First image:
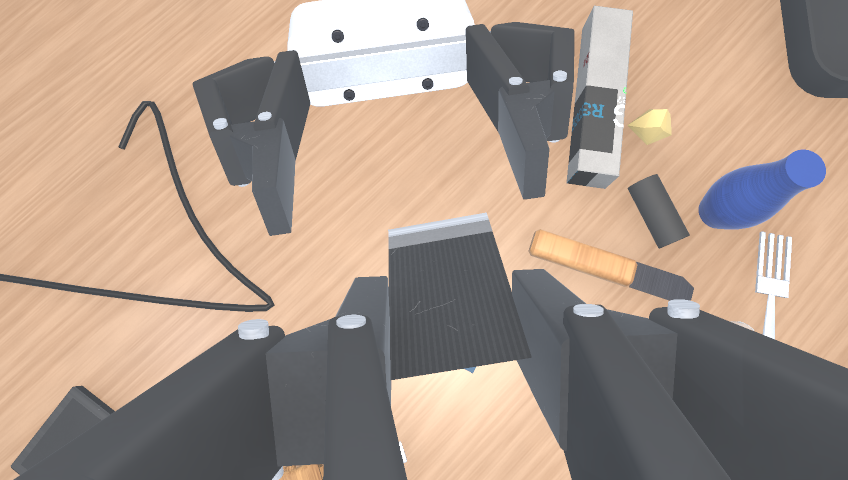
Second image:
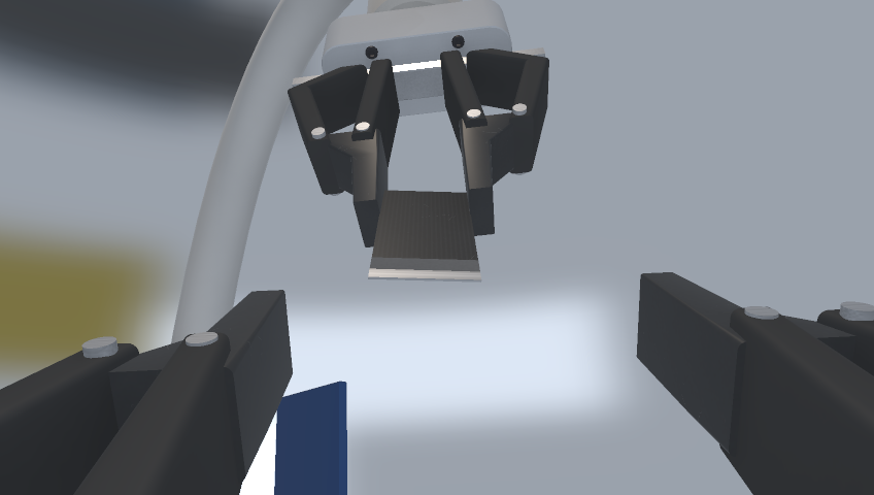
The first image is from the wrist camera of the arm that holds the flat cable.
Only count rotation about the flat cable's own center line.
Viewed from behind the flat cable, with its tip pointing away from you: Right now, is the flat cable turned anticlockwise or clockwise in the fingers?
anticlockwise
